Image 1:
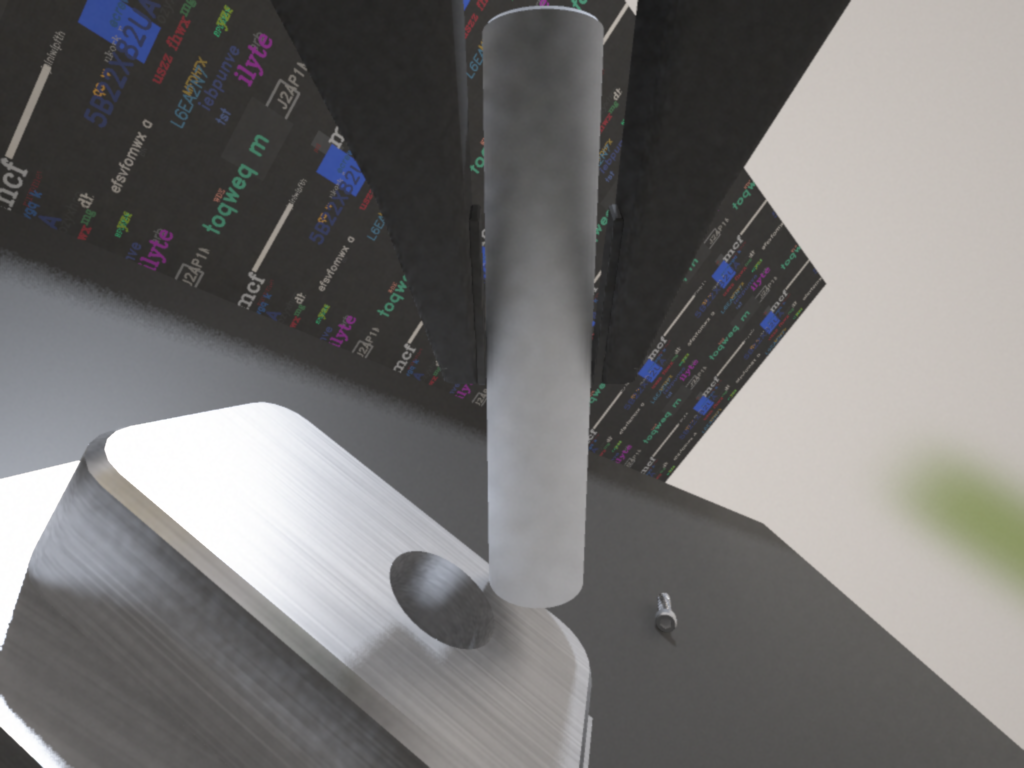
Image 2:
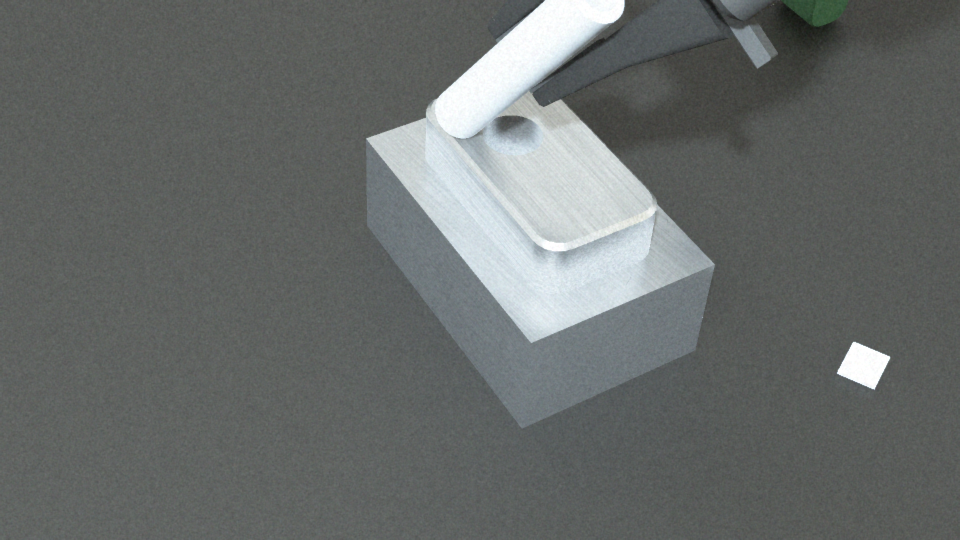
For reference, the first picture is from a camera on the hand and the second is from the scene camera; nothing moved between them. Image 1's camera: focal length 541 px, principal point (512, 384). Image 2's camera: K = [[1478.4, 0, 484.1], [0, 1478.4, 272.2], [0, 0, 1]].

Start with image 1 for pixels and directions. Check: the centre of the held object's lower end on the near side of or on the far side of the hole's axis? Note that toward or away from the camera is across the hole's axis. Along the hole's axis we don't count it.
Far side
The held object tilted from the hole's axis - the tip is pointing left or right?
Right
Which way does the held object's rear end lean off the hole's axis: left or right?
Left
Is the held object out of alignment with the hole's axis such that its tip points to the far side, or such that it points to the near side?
Far side
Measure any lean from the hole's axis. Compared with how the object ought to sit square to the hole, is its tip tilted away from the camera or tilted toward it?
Away from the camera
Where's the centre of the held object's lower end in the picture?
(535, 577)
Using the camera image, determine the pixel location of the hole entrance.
(443, 596)
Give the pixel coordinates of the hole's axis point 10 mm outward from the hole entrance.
(473, 556)
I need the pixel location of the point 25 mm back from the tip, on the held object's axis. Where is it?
(537, 467)
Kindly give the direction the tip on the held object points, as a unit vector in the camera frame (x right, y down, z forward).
[0.00, 0.97, 0.25]
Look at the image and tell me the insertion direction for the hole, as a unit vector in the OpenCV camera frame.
[-0.56, 0.80, 0.20]
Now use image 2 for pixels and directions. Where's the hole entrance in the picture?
(513, 135)
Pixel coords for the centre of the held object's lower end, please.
(459, 113)
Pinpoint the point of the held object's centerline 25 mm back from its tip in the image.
(489, 88)
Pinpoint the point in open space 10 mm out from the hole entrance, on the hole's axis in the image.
(514, 114)
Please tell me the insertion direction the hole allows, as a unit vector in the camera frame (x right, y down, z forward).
[-0.05, 0.69, 0.72]
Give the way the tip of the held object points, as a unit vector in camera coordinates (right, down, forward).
[-0.45, 0.28, 0.85]
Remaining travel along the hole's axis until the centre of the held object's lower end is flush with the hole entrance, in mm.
6.6 mm
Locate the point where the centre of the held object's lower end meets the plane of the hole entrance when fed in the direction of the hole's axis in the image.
(458, 127)
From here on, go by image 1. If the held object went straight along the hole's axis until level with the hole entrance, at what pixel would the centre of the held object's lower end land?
(518, 600)
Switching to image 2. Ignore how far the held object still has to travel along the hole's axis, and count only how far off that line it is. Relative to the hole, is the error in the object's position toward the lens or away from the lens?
Away from the lens
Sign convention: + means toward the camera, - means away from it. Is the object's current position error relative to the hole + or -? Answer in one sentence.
The error is -.
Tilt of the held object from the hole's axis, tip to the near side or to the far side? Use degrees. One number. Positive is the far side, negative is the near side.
24
